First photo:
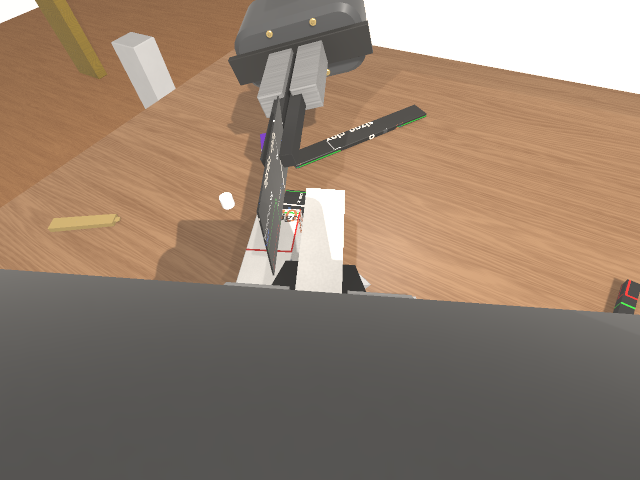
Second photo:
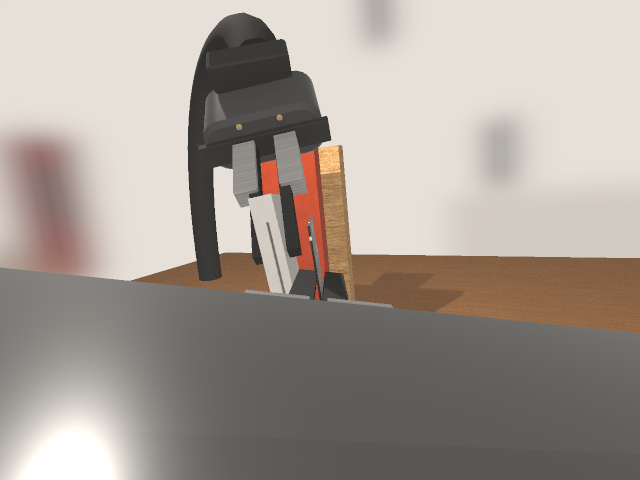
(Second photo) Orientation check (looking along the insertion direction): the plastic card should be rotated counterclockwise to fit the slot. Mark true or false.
True
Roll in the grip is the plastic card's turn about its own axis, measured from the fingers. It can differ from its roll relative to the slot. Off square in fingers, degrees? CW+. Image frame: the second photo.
-15°
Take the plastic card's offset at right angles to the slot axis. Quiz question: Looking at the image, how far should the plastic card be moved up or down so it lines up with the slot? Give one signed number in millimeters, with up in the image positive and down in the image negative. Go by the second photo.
-4 mm
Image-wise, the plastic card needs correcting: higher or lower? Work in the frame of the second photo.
Lower
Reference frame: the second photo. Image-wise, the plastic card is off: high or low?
High
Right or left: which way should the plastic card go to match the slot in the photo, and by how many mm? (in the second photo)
Left, 25 mm
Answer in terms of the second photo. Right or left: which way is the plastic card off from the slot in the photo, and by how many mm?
Right, 25 mm
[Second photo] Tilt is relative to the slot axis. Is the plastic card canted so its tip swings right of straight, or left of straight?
Left
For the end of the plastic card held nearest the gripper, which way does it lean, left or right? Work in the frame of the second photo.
right
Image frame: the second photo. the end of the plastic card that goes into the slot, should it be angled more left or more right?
right
